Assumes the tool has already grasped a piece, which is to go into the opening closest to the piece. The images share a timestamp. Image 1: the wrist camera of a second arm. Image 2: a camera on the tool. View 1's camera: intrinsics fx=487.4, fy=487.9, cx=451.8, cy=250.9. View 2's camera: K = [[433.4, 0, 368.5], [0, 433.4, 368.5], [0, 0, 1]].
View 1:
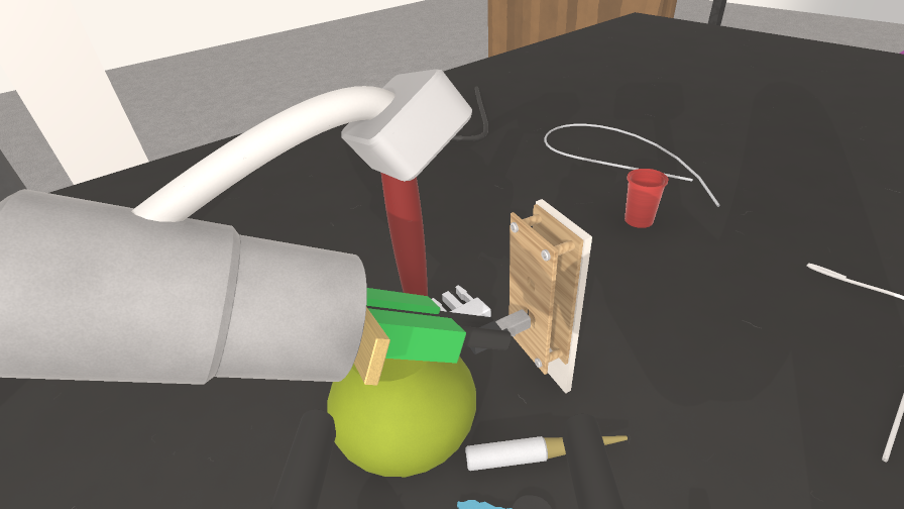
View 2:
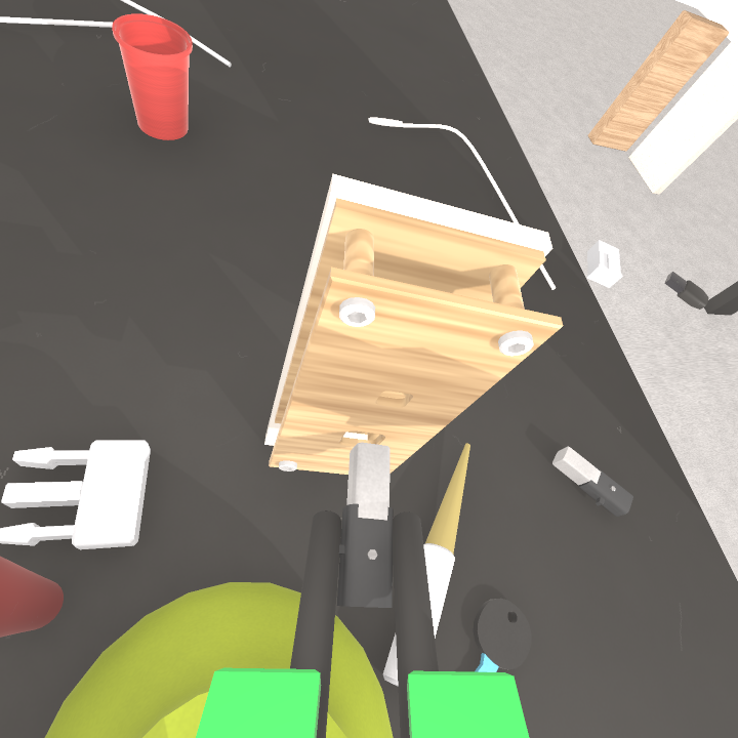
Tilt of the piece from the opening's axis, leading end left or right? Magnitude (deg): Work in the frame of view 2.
1° right
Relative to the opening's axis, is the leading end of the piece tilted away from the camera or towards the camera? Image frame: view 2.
Towards
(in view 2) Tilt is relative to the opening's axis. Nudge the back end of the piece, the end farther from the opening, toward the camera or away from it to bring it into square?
Toward the camera
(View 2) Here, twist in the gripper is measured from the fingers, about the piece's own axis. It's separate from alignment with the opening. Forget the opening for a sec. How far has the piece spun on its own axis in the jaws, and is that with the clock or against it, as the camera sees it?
18 degrees with the clock
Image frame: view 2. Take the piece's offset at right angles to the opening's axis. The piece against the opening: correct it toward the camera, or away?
away
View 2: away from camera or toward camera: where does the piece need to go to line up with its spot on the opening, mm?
away from camera, 2 mm
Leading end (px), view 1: (526, 318)
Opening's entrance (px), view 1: (529, 317)
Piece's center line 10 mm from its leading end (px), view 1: (511, 325)
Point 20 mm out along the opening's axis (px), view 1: (499, 330)
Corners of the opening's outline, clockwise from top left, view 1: (524, 306), (534, 316), (534, 329), (524, 318)
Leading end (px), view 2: (369, 448)
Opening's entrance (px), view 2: (361, 439)
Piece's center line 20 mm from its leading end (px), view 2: (366, 530)
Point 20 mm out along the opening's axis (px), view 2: (359, 517)
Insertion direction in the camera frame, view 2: [0.01, -0.86, 0.50]
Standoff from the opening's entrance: 3 mm
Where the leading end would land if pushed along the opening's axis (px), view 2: (369, 437)
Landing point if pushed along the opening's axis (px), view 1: (530, 316)
